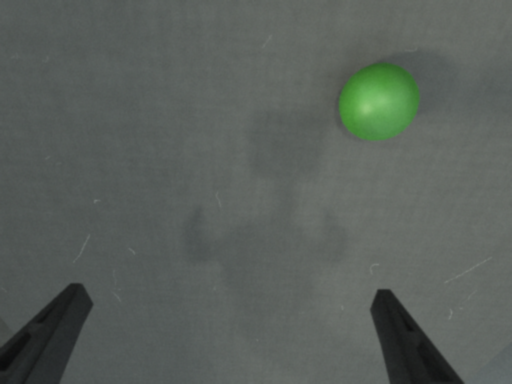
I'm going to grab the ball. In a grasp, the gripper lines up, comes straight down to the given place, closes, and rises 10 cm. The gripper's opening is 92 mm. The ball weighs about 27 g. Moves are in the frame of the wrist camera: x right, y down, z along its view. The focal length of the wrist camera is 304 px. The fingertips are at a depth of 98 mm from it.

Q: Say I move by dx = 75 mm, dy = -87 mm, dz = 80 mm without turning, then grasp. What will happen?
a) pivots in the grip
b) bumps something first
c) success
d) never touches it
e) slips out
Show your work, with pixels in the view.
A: Open fingertips: (290, 99) and (448, 100)
Their height above the table: 25 mm
Way in: clear.
The fingers overlap it by 19 mm from their tips.
Width at the pads: 43 mm
Once gripped, the pads press on it about 10° from head-on.
Weight: about 27 g
Center of mass: (377, 103), 3 mm horizontally from the middle of where it's gripped
The pads can hold that.
Answer: c
